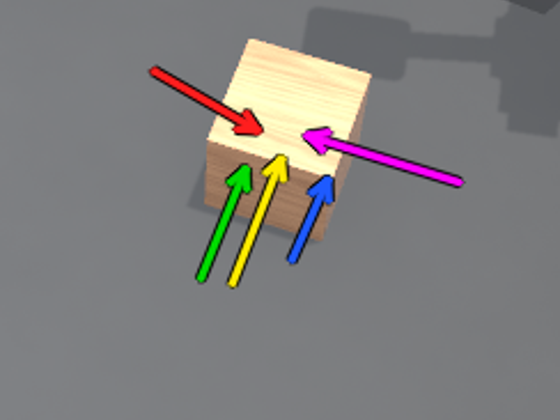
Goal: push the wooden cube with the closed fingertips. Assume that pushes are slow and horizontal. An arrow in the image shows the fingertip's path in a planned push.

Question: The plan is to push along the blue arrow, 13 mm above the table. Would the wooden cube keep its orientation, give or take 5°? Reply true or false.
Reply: false
